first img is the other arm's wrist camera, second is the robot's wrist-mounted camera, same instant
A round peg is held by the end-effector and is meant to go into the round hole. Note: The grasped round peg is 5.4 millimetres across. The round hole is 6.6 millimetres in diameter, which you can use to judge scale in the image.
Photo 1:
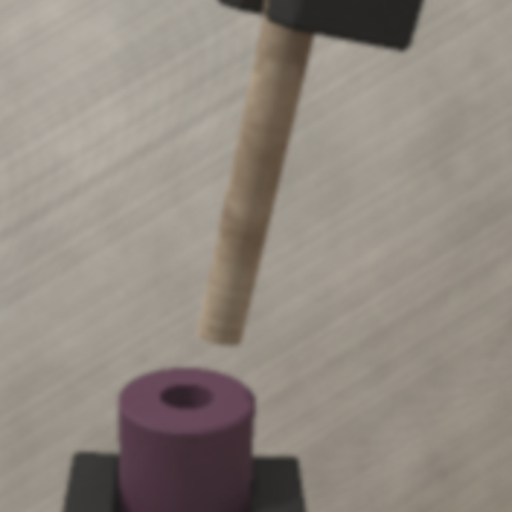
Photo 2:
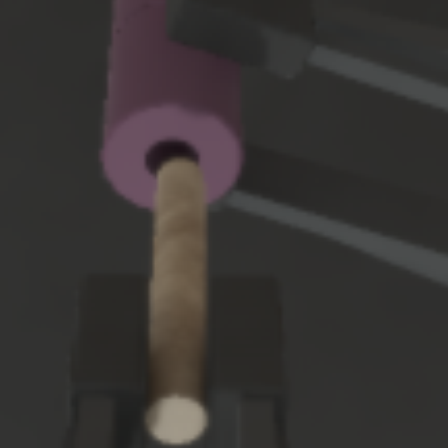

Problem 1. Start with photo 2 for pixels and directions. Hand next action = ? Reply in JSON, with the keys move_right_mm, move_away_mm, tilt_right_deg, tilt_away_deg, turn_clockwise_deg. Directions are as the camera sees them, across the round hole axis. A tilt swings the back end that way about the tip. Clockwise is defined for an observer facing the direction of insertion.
{"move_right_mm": -1.1, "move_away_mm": 3.4, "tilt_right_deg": 0, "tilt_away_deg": 11, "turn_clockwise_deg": 0}
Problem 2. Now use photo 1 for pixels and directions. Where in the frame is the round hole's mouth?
(186,396)
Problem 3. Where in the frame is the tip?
(218,337)
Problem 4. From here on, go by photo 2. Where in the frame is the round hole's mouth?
(172,160)
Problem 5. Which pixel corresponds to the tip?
(180,180)
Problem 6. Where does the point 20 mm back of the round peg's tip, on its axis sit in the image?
(178,276)
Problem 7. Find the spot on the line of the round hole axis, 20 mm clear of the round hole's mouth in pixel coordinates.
(168,277)
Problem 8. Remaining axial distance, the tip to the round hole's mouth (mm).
8 mm
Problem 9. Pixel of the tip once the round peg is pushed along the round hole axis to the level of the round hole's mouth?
(181,137)
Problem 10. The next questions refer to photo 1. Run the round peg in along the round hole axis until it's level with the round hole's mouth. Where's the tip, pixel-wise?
(216,396)
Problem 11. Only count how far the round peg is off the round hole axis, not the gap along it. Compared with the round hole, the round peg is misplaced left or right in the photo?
Right
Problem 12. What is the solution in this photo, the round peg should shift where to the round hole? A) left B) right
A
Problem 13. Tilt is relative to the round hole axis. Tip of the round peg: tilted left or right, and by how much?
Left by 10°
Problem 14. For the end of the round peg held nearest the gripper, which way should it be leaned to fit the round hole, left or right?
left
